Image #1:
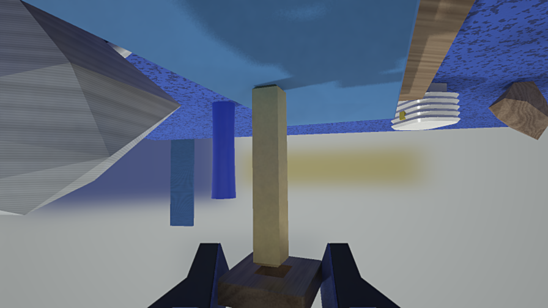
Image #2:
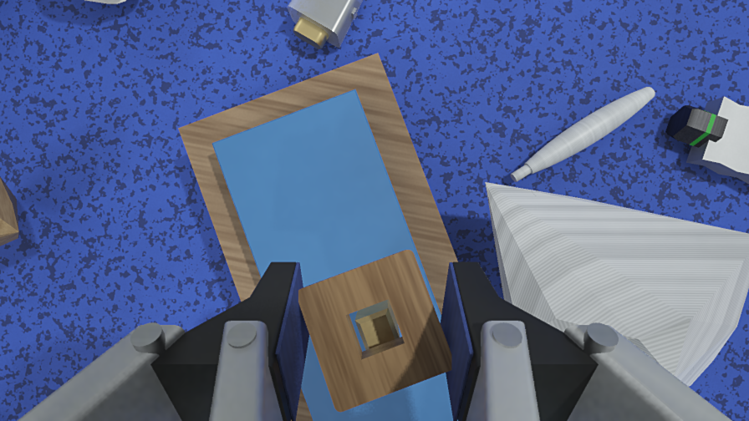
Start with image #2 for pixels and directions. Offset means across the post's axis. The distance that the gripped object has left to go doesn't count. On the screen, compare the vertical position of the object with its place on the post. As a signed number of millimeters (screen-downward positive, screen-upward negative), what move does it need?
+2.6 mm
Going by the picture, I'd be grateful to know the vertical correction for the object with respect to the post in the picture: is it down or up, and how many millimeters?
Down, 2.6 mm
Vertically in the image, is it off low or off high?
High
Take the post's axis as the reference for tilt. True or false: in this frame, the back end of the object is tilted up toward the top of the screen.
True
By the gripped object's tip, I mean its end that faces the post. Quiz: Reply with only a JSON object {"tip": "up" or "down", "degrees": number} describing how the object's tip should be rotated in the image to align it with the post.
{"tip": "up", "degrees": 4.3}
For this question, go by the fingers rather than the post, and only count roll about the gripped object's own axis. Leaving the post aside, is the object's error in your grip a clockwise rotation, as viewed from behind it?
No
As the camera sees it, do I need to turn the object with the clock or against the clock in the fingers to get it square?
with
